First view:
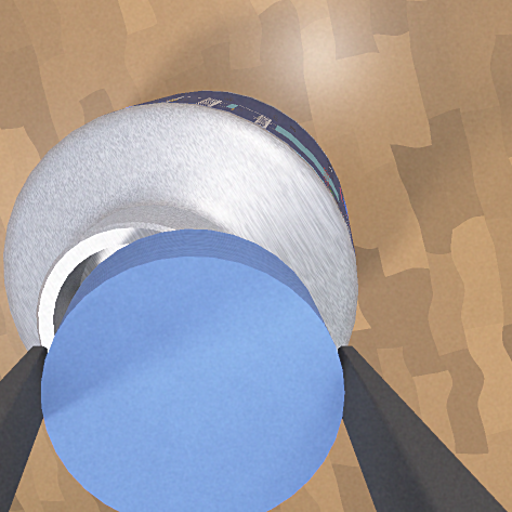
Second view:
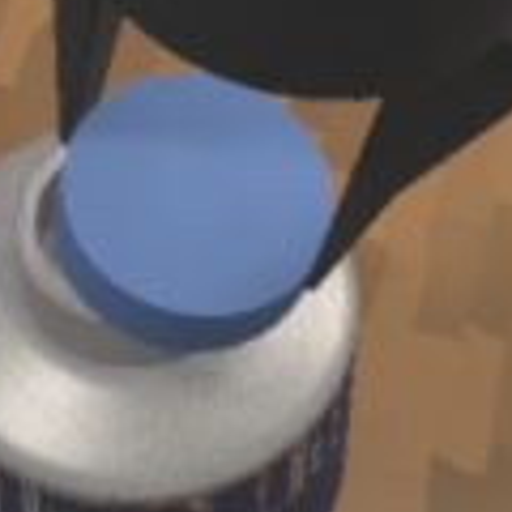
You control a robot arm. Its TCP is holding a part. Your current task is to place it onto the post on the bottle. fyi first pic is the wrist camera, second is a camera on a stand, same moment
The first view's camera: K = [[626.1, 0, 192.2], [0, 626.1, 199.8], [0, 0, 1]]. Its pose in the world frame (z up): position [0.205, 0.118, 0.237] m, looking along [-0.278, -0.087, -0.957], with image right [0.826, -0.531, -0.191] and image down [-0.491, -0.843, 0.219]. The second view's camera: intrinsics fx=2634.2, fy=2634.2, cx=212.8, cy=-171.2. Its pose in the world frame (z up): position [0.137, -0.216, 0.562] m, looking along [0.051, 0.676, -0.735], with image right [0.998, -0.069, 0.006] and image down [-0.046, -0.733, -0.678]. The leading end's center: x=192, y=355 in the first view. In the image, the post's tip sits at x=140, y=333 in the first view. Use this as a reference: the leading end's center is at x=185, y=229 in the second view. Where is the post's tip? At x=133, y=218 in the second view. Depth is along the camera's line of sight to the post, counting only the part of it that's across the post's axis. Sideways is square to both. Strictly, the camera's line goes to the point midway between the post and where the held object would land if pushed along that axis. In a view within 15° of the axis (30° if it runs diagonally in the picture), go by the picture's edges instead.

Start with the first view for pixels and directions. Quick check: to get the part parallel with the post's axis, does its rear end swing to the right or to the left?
left

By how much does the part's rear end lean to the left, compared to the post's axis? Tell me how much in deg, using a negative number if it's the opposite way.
-10

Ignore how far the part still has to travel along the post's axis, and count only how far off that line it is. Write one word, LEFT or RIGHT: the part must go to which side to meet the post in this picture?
LEFT

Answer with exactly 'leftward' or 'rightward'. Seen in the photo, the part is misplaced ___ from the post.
rightward
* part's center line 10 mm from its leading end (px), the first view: x=192, y=381
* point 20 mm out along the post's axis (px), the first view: x=111, y=379
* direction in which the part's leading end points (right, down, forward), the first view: [0.00, -0.24, 0.97]
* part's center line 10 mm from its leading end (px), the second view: x=193, y=205
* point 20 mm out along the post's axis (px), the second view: x=132, y=160
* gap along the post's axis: 0.6 cm
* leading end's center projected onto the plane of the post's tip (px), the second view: x=185, y=247
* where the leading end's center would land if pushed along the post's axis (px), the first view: x=198, y=342

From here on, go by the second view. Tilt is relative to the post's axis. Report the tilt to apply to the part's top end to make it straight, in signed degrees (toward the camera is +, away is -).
-6°

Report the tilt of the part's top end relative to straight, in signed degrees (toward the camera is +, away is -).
+6°
